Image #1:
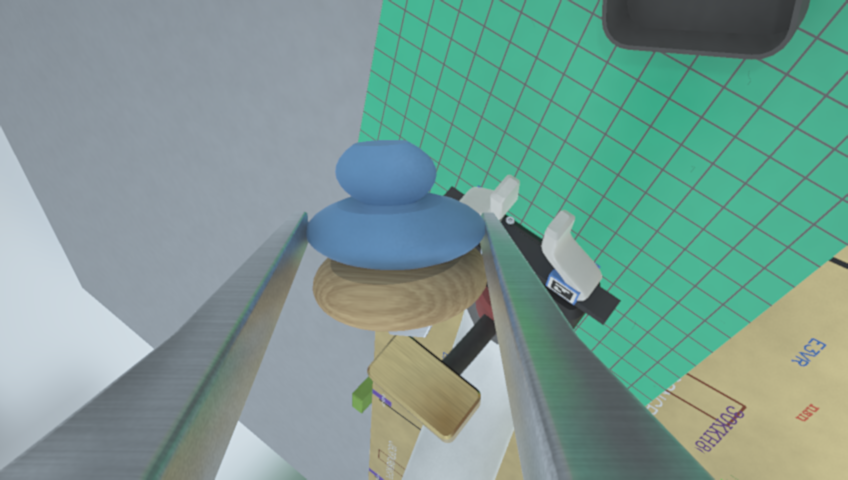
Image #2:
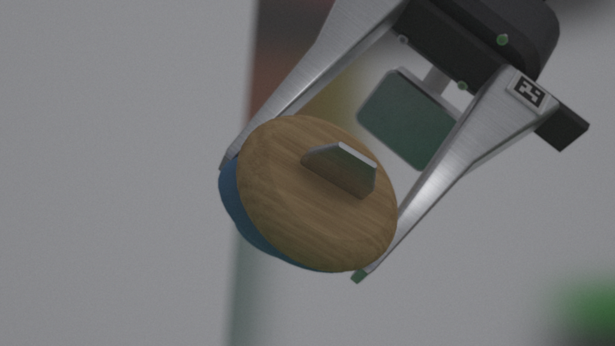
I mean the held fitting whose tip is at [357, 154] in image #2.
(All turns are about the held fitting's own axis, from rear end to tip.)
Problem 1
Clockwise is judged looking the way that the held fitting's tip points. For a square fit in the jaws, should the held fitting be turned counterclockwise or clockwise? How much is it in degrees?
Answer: counterclockwise, 18°
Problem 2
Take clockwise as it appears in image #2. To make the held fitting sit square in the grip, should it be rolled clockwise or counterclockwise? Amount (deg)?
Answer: clockwise, 18°
